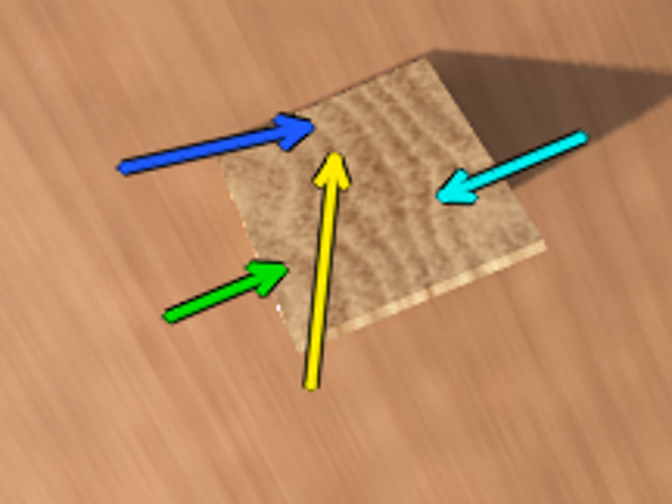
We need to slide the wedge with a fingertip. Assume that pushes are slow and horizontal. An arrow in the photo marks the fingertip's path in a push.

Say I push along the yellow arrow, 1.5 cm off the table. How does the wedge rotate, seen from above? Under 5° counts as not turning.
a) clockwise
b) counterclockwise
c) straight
a
